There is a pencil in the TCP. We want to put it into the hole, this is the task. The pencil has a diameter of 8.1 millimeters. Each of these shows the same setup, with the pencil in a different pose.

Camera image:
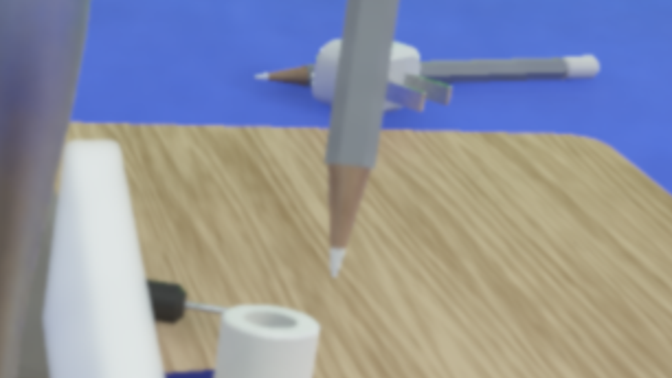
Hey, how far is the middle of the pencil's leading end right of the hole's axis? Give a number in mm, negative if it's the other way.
9.1
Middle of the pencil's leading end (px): (333, 276)
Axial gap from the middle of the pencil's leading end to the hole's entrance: 9.3 mm

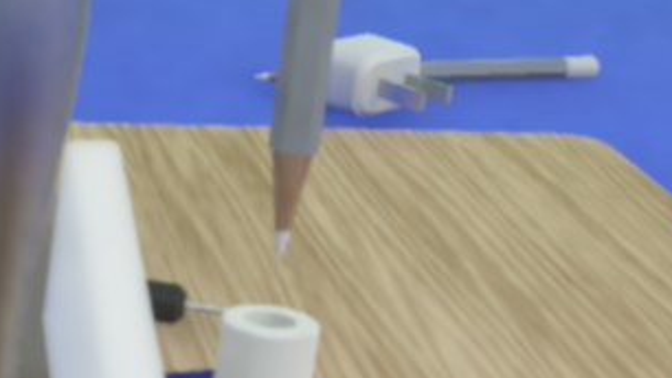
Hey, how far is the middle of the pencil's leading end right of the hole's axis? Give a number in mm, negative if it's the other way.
0.0
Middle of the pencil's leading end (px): (278, 256)
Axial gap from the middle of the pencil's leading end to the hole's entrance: 11.1 mm

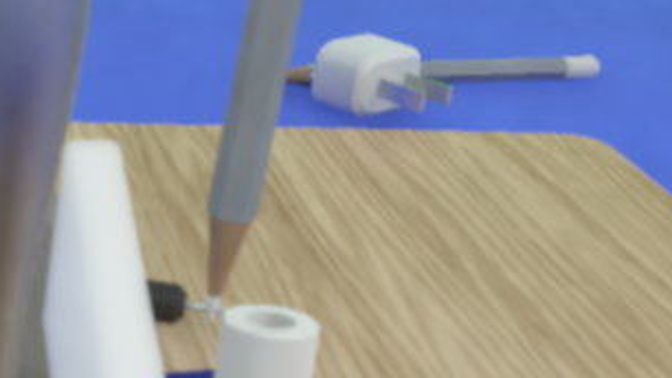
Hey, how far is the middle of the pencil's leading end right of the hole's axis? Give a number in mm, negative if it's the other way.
-9.9
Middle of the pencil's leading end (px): (209, 320)
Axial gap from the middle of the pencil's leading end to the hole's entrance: 0.7 mm

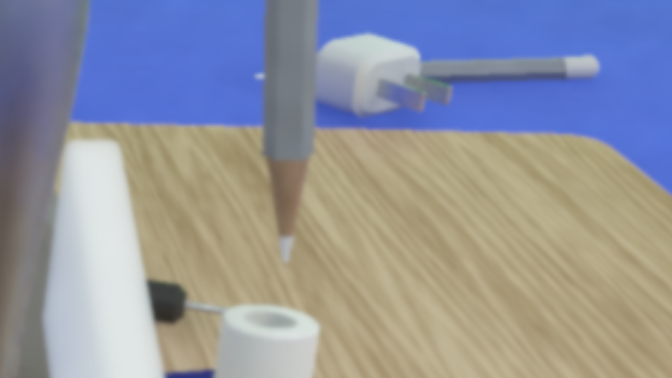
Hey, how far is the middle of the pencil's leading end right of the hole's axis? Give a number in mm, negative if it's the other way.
1.2
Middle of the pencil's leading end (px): (285, 261)
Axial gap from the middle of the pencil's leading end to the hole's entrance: 11.2 mm

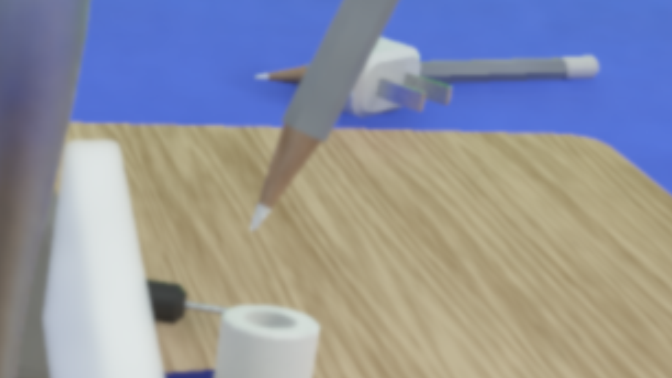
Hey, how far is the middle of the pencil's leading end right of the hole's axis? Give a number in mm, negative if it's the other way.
-4.9
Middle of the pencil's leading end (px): (252, 230)
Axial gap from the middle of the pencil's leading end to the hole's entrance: 14.4 mm

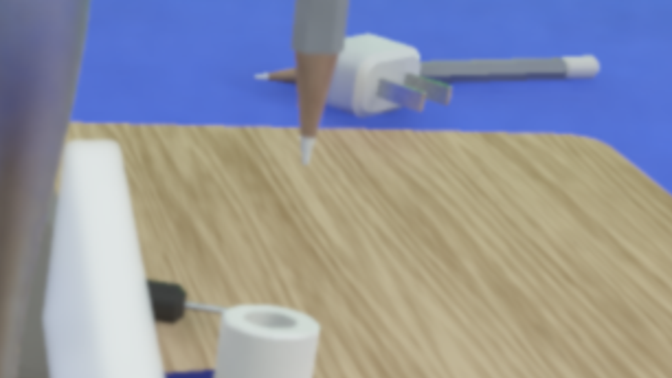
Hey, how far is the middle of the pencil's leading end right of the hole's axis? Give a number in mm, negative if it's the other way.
2.2
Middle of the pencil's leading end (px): (305, 164)
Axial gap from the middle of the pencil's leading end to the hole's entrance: 28.0 mm

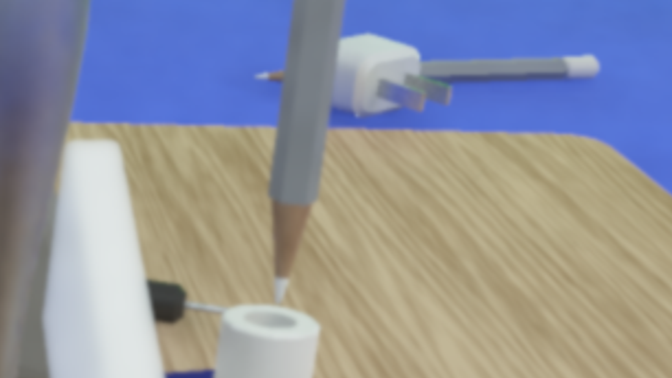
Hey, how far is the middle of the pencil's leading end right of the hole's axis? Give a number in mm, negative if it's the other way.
0.9
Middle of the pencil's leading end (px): (278, 302)
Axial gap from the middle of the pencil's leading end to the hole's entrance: 1.9 mm

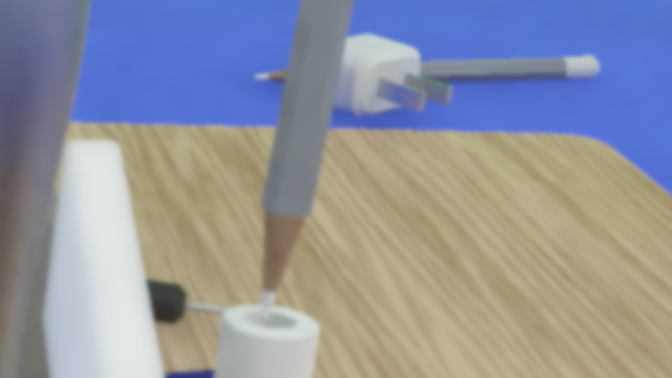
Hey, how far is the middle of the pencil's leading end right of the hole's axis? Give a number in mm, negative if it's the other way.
-1.0
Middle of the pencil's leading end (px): (264, 316)
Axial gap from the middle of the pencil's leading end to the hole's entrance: 1.7 mm
